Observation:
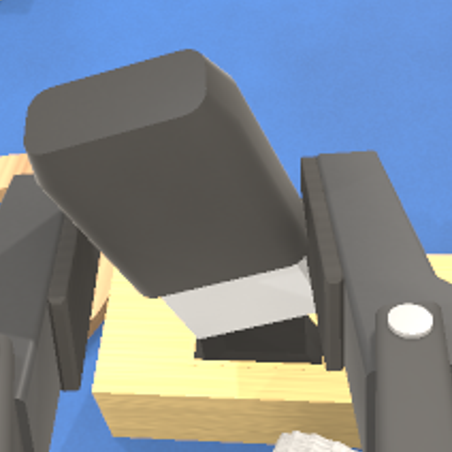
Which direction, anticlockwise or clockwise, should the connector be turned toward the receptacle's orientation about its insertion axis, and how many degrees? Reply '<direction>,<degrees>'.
clockwise,8.1
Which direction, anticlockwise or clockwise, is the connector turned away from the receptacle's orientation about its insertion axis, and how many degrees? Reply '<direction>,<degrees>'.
anticlockwise,8.1
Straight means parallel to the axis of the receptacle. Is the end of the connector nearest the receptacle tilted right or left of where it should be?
right
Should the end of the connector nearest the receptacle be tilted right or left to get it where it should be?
left
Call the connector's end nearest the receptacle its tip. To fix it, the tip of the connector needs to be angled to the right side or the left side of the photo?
It needs to be angled to the left side.
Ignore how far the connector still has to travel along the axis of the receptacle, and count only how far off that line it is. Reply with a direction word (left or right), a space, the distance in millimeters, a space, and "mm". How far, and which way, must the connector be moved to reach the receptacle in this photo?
left 0.7 mm
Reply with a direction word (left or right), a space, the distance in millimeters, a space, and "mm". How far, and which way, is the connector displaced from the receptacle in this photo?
right 0.7 mm
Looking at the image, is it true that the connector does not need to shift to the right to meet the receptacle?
Yes
